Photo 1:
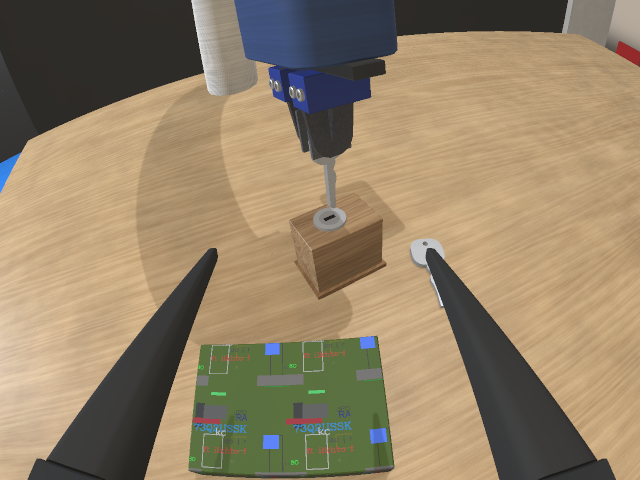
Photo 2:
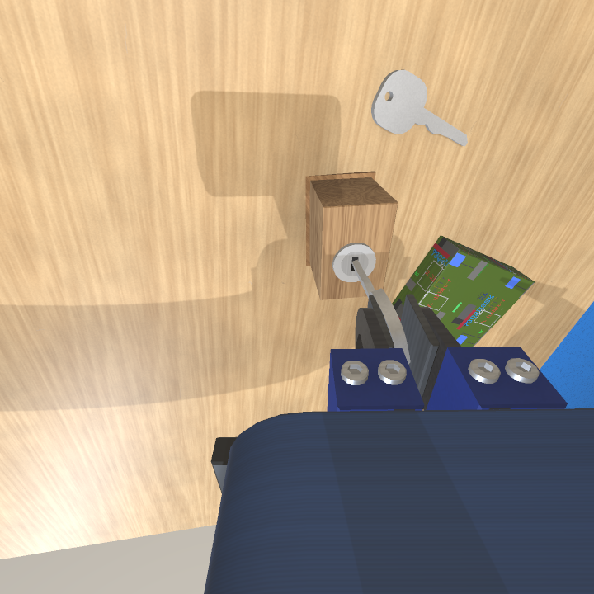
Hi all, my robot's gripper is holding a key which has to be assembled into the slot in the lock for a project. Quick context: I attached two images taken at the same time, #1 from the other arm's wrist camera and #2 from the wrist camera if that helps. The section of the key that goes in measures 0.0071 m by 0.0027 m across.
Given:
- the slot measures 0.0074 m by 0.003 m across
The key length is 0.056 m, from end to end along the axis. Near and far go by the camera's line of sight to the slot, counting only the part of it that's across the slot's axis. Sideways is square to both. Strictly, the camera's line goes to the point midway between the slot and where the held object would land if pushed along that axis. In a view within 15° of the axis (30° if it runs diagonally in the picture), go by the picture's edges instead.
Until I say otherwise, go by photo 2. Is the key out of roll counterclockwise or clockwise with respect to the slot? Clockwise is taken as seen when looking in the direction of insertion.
Counterclockwise
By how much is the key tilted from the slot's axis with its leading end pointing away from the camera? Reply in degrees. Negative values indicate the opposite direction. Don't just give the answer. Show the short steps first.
If it were straight, the key would be seen about 34° from end-on
It's seen about 33° from end-on
Its tail end leans 34 - 33 = 1° towards the camera, so its leading end points away from the camera
Answer: 1
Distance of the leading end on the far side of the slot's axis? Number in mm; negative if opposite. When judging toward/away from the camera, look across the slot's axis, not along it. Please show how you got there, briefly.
Photo 2: leading end at (355, 262), slot at (354, 264)
Photo 1: leading end at (333, 206), slot at (329, 217)
Let g be the gap along the axis, d the offset away from photo 2's camera, and s the offset to the right in photo 2
s ≈ 0.5 mm
In photo 2 it looks -0.6 mm out along the axis: 0.56 g + 0.83 d = -0.6
In photo 1 it looks 6.2 mm out along the axis: 0.76 g - 0.52 d - 0.4 s = 6.2
Solving: g = 5.4 mm, d = -4.4 mm
Answer: -4.4
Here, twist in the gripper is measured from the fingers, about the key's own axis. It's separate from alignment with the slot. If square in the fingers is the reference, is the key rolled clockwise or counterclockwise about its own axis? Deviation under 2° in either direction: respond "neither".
Counterclockwise
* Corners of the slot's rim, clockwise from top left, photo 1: (323, 218), (333, 214), (336, 216), (325, 221)
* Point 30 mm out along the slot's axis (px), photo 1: (324, 177)
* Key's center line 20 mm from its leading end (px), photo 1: (331, 179)
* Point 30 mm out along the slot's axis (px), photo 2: (374, 302)
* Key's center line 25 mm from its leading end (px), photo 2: (371, 293)
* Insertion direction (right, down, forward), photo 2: [-0.10, -0.59, 0.80]
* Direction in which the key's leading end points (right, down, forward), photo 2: [-0.10, -0.58, 0.81]
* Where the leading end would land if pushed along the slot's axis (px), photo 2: (352, 256)
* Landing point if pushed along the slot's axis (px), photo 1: (334, 213)
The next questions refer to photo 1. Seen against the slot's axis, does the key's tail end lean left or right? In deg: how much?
1° right
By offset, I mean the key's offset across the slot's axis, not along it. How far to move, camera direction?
3.2 mm toward the camera.
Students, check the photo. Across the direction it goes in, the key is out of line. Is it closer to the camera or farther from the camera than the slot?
Farther
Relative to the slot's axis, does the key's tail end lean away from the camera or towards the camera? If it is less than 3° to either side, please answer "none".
none
